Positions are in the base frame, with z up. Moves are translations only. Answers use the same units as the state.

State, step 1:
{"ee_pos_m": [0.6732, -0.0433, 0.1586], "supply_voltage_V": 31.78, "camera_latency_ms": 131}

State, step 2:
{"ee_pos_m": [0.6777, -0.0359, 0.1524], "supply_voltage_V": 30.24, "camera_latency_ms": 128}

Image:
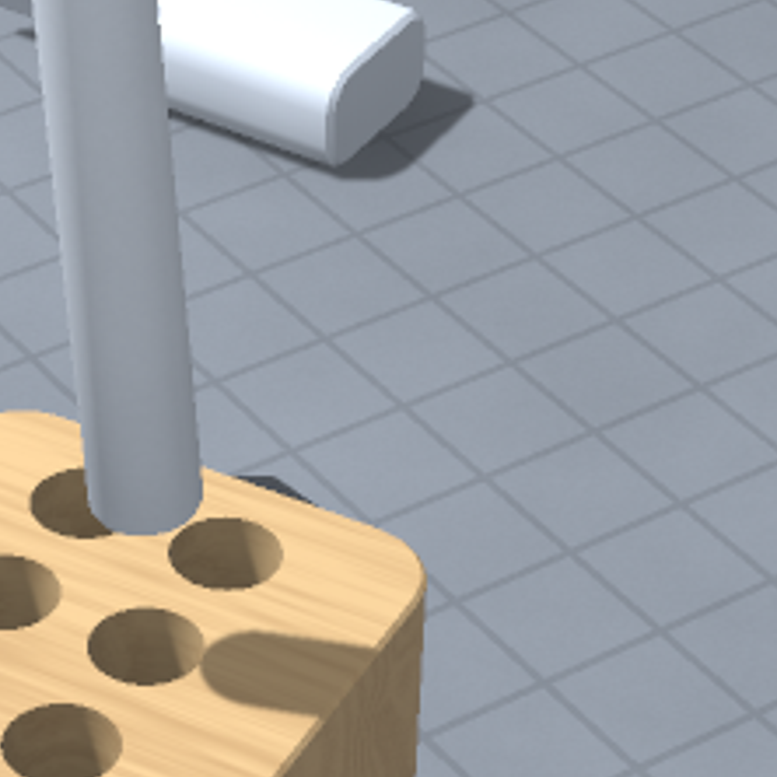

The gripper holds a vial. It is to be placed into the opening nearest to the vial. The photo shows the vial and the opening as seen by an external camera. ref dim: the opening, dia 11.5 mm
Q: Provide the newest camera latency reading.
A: 128 ms
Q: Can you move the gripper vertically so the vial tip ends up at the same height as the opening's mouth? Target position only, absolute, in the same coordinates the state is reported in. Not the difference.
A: [0.6777, -0.0359, 0.1348]
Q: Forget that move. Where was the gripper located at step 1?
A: [0.6732, -0.0433, 0.1586]
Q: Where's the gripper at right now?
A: [0.6777, -0.0359, 0.1524]
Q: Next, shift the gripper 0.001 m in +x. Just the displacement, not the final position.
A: [0.0010, 0.0000, 0.0000]
